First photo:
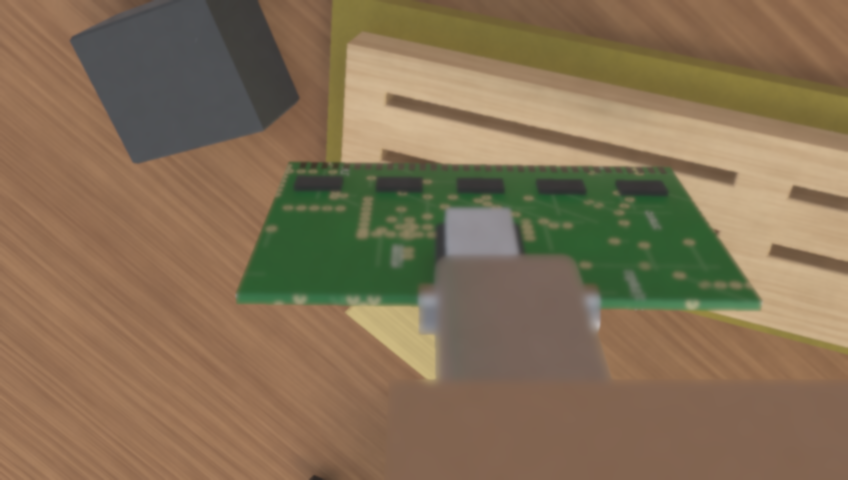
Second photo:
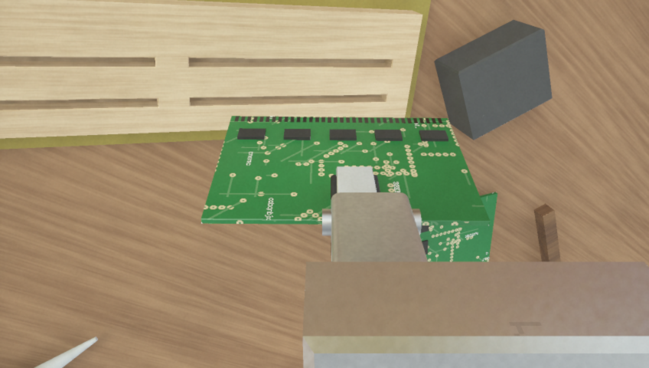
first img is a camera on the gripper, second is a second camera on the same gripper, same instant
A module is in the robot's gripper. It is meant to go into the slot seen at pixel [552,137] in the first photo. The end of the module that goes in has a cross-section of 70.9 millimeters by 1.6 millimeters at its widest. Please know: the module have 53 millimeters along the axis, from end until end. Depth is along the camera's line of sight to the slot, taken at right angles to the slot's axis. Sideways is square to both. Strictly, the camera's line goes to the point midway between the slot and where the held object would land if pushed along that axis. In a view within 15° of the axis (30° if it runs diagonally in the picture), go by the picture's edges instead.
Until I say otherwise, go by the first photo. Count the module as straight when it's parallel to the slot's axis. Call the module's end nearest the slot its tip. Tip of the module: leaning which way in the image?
Left

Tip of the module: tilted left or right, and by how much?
Left by 14°

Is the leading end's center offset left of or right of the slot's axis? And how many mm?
left, 9.3 mm

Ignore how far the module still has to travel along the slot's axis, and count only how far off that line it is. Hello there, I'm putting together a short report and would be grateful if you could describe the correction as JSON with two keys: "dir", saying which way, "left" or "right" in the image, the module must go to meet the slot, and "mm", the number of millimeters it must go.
{"dir": "right", "mm": 9.3}

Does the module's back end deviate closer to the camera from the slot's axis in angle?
yes

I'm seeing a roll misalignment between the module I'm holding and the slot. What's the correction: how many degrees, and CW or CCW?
6° CW

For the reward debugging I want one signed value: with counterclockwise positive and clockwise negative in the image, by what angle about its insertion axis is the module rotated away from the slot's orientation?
6°
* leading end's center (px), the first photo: (479, 167)
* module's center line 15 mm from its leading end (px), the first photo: (483, 197)
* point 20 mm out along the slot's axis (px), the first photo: (530, 180)
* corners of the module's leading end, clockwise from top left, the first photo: (296, 161), (662, 166), (661, 174), (297, 169)
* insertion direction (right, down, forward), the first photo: [0.32, -0.49, 0.81]
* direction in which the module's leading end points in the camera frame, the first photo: [0.00, -0.41, 0.91]
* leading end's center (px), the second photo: (339, 118)
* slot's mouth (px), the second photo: (294, 100)
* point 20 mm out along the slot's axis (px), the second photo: (311, 120)
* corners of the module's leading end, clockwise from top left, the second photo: (236, 115), (443, 117), (442, 121), (236, 119)
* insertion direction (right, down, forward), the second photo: [-0.32, -0.46, 0.83]
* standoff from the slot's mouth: 19.5 mm
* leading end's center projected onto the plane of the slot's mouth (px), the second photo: (321, 99)
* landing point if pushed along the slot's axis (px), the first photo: (505, 127)
